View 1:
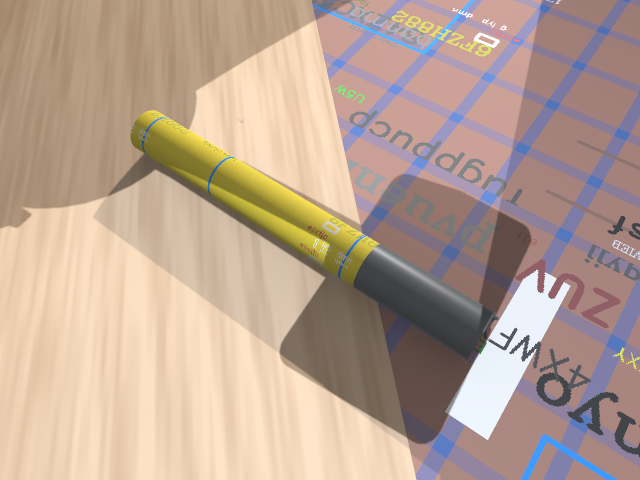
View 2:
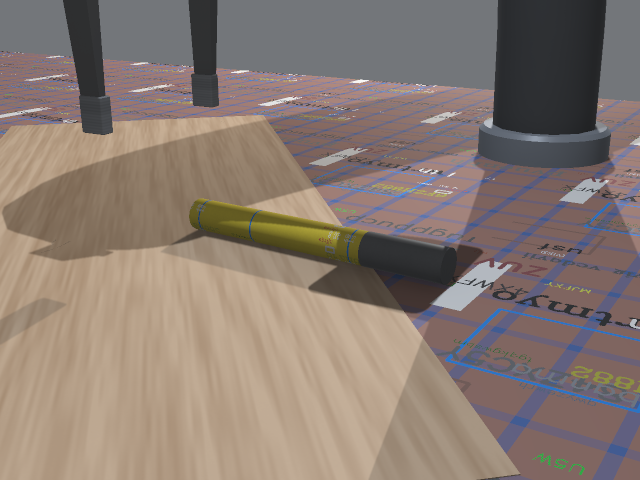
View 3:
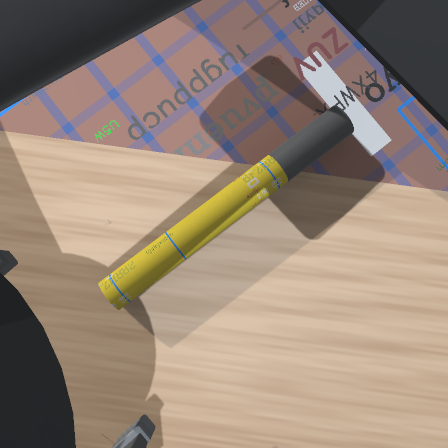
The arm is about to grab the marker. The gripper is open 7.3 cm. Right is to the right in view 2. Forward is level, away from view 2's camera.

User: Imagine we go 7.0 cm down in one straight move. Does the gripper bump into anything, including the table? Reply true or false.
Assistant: true
